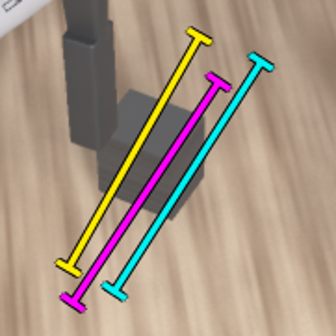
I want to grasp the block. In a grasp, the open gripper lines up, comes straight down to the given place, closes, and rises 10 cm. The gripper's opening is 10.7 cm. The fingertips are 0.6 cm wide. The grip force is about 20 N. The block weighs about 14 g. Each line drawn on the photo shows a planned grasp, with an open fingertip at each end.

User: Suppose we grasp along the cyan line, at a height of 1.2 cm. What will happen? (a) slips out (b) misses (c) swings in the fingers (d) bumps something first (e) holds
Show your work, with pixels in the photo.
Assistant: Open fingertips: [114, 291] and [261, 61]
Way in: clear.
The fingers overlap it by 1.4 cm from their tips.
Width at the pads: 2.1 cm
Once gripped, the pads press on it head-on.
Weight: about 14 g
Center of mass: [151, 154], 1.3 cm horizontally from the middle of where it's gripped
The pads can hold that.
Answer: e
